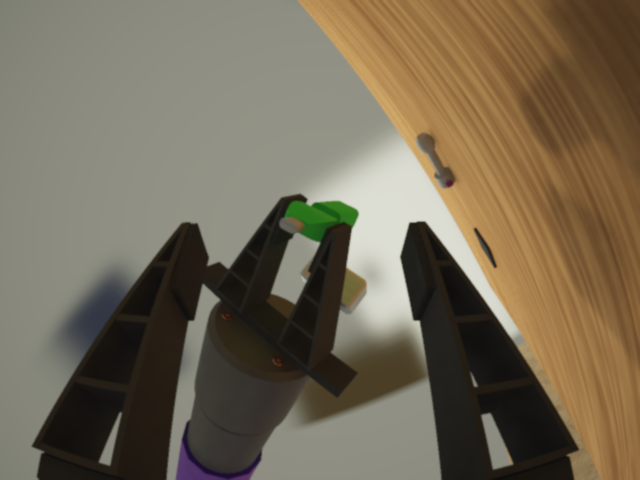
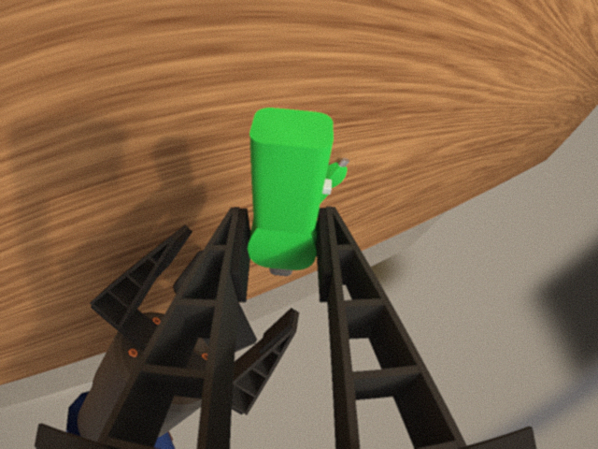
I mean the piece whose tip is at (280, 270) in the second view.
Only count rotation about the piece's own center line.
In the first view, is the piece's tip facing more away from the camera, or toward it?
Toward
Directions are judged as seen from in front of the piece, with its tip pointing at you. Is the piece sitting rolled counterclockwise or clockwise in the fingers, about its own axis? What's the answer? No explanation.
Counterclockwise
